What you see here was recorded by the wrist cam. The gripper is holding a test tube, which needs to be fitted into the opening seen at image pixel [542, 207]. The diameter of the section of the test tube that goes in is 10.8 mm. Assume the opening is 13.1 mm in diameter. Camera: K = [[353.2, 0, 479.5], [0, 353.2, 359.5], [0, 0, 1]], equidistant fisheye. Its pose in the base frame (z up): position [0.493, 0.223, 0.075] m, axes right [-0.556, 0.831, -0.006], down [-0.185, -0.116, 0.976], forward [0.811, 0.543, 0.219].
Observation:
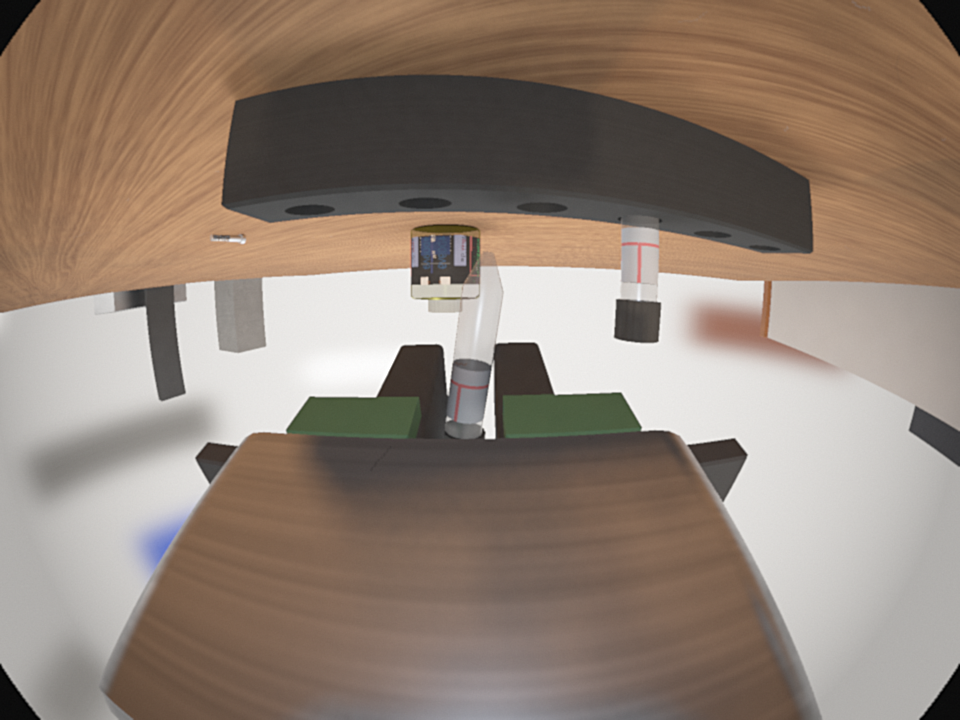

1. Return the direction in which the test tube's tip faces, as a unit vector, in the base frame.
[-0.13, 0.07, -0.99]
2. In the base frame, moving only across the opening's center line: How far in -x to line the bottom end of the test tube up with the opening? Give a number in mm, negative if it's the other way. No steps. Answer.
+8
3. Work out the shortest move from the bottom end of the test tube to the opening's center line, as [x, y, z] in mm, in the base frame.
[-8.2, 10.8, 0.0]
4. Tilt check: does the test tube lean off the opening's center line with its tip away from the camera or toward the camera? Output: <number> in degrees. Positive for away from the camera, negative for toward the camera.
-3.2
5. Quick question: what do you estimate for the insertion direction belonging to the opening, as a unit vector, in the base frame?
[0.00, 0.00, -1.00]
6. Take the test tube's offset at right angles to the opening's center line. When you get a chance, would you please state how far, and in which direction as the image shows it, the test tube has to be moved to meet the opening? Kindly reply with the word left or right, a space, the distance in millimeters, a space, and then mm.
right 14 mm
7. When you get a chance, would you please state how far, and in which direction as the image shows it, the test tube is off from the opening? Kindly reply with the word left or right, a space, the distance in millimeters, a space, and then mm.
left 14 mm
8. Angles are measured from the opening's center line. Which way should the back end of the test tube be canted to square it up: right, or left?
It should be canted right.
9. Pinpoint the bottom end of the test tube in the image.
(488, 251)
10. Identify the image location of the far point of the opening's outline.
(540, 212)
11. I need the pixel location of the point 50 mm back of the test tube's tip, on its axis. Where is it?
(463, 429)
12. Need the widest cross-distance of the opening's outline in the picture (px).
51 px
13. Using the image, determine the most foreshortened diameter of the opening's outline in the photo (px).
11 px
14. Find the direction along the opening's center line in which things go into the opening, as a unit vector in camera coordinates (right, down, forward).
[0.01, -0.98, -0.22]
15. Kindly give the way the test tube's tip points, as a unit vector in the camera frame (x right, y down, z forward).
[0.14, -0.95, -0.28]
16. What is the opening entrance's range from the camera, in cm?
9.3 cm
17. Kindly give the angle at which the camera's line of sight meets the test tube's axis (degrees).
88.9°
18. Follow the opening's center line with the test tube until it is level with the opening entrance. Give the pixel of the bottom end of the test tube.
(488, 206)
